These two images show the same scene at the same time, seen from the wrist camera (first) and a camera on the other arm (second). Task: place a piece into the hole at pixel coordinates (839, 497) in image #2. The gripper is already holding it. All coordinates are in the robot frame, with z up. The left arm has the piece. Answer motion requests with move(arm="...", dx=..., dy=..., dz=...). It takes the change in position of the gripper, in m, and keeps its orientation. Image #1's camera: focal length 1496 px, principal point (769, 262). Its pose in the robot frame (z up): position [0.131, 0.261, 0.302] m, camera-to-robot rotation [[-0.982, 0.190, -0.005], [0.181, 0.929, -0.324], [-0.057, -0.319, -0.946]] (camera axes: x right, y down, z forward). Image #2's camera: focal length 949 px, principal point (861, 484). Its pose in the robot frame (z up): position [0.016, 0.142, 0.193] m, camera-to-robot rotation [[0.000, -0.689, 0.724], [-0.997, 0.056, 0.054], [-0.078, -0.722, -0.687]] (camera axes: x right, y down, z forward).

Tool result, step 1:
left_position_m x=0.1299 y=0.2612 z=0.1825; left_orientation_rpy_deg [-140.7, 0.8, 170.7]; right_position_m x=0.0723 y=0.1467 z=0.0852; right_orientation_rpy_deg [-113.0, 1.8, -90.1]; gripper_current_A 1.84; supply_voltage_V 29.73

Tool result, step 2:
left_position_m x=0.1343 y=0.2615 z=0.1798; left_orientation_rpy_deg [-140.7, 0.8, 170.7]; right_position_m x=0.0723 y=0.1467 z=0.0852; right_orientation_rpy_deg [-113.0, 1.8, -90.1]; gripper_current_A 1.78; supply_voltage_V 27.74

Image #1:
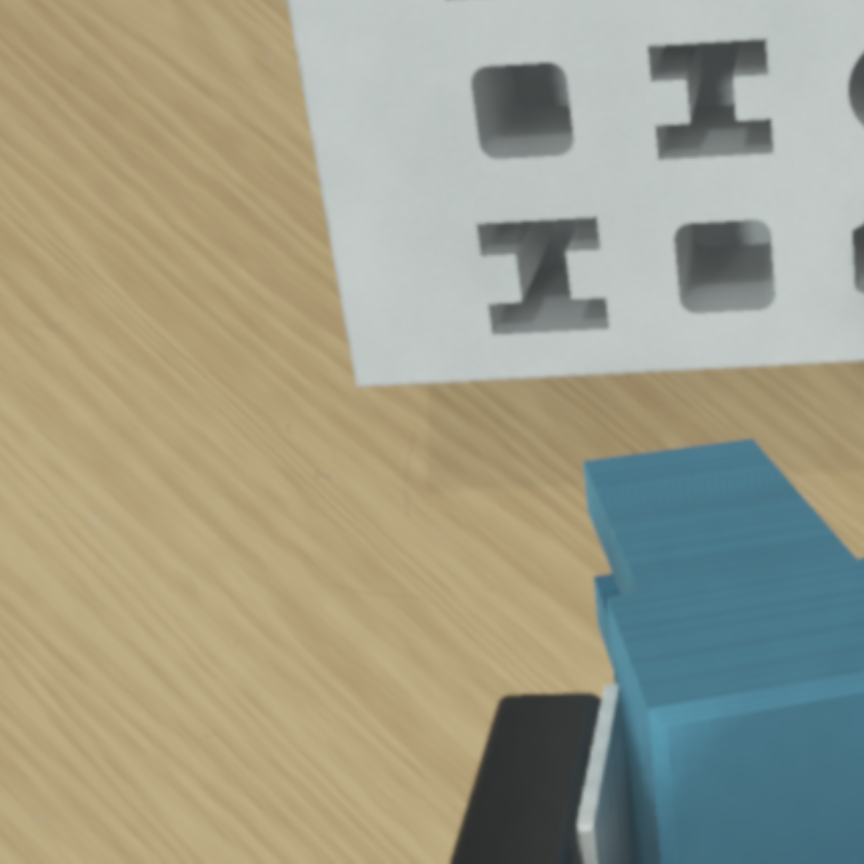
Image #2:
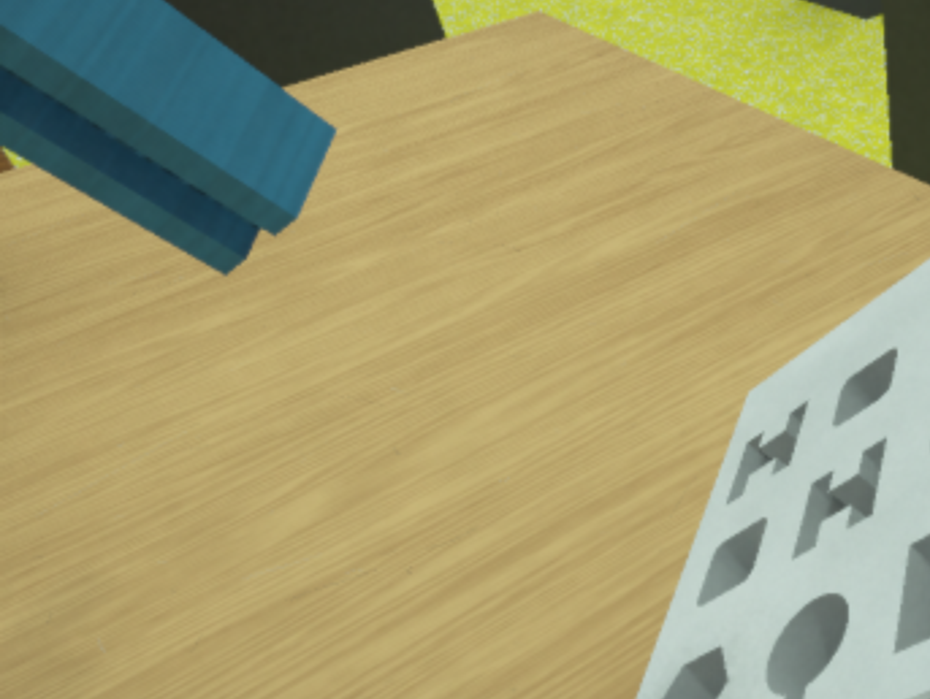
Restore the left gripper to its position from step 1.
move(arm="left", dx=-0.0044, dy=-0.0003, dz=0.0027)
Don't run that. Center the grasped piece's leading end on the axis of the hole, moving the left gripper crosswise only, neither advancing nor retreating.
move(arm="left", dx=-0.0037, dy=-0.0197, dz=0.0163)
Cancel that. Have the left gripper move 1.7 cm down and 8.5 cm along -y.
move(arm="left", dx=0.0000, dy=-0.0850, dz=-0.0170)
